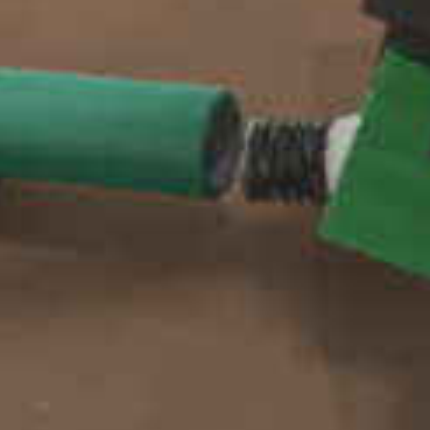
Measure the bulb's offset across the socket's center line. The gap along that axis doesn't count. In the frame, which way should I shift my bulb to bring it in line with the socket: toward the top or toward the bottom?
top

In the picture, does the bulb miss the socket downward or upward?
It misses downward in the picture.

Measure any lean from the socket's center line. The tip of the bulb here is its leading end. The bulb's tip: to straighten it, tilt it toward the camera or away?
Away, by 6°.

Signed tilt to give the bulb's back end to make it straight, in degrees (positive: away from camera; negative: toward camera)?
-6°

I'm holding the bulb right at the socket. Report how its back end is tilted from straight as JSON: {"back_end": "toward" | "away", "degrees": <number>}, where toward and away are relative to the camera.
{"back_end": "away", "degrees": 6}
